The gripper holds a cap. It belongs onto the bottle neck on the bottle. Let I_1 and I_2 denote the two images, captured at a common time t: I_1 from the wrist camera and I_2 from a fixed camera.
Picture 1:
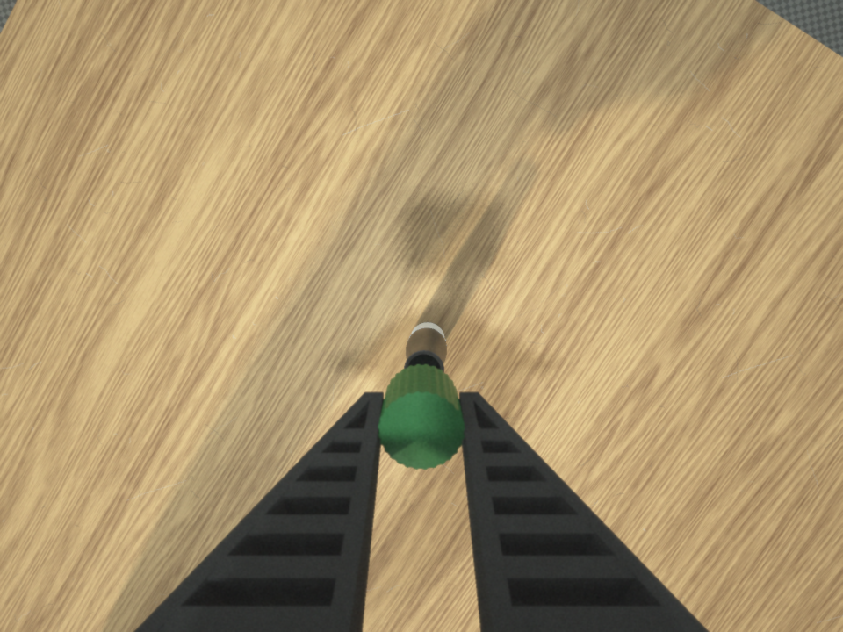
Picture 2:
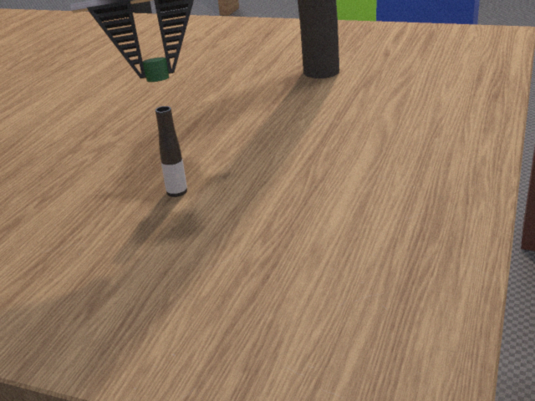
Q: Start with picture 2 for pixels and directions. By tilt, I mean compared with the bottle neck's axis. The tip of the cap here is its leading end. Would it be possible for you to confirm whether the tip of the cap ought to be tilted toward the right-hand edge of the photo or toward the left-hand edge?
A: It ought to be tilted toward the left-hand edge.
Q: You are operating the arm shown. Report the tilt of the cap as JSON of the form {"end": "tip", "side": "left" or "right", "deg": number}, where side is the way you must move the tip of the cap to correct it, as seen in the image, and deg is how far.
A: {"end": "tip", "side": "left", "deg": 2}
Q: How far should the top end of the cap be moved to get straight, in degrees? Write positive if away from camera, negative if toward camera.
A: -9°
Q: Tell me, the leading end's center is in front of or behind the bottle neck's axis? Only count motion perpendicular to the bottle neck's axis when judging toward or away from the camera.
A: Behind
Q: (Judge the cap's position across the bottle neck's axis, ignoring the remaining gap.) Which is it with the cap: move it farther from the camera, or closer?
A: Move it closer to the camera, 1.6 mm.
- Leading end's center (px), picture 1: (421, 398)
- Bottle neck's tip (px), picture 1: (424, 370)
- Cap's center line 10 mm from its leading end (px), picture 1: (421, 416)
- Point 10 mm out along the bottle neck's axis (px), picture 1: (423, 377)
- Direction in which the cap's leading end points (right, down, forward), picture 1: [0.00, -0.23, 0.97]
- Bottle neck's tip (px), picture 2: (163, 109)
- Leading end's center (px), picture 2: (158, 79)
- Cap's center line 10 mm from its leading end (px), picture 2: (155, 67)
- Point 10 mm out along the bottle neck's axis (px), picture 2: (161, 98)
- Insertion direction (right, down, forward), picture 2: [0.07, 0.85, 0.52]
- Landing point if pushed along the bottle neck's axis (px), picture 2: (162, 108)
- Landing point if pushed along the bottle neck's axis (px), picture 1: (423, 375)
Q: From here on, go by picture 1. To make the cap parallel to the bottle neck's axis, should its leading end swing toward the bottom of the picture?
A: Yes
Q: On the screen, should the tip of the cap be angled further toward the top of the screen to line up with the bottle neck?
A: No
